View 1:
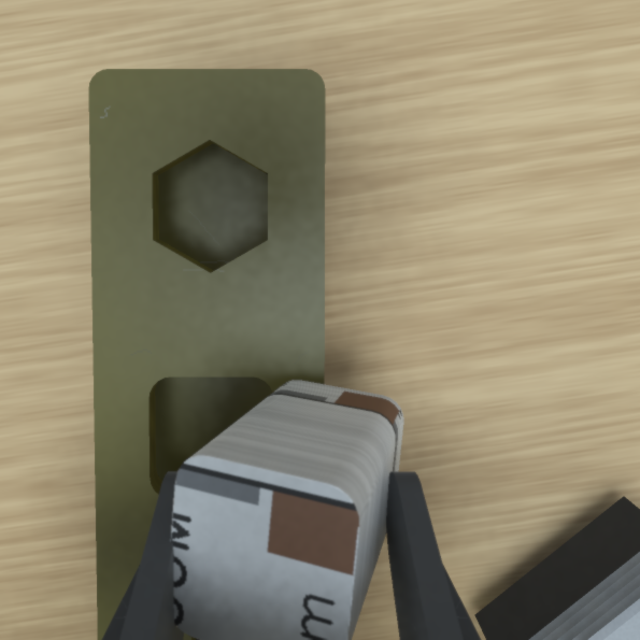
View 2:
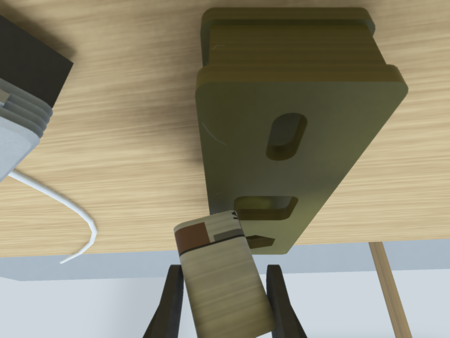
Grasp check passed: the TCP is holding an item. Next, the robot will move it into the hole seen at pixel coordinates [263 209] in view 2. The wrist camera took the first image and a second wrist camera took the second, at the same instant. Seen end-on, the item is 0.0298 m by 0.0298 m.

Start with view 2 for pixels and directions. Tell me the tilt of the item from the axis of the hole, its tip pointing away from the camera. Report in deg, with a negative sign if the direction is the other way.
-1
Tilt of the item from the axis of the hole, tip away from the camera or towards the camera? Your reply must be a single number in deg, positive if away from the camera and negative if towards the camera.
-1
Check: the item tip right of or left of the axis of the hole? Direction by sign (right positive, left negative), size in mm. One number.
-29.3
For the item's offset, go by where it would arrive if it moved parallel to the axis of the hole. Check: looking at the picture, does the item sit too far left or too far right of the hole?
Too far left
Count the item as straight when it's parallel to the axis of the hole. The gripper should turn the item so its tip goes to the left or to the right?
So the tip goes to the right.
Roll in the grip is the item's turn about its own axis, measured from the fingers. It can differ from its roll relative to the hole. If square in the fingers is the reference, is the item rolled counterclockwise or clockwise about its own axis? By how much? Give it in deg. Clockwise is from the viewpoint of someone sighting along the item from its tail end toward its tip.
5° clockwise
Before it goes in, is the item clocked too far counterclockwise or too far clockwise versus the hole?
clockwise
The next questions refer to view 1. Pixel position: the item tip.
(334, 450)
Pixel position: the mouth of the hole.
(211, 438)
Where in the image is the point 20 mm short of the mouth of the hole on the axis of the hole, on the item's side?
(199, 471)
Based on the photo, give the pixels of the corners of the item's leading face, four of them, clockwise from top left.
(278, 376), (406, 399), (392, 529), (267, 498)
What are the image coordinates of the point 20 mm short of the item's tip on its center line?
(309, 486)
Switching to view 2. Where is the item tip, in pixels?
(205, 228)
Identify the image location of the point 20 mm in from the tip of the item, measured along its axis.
(216, 269)
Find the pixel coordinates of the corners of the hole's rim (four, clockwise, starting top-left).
(234, 195), (301, 195), (287, 220), (232, 220)
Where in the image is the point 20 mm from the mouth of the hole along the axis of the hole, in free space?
(266, 249)
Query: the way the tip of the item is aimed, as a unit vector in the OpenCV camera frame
[-0.31, -0.81, 0.50]
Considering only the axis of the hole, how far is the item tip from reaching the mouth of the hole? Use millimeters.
9.7 mm
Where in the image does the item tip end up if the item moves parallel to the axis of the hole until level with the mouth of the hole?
(205, 209)
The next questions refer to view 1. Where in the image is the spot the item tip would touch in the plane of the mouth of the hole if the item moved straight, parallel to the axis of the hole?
(331, 435)
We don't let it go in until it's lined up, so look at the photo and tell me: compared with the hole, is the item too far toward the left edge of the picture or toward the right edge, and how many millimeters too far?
Toward the right edge, 29.1 mm
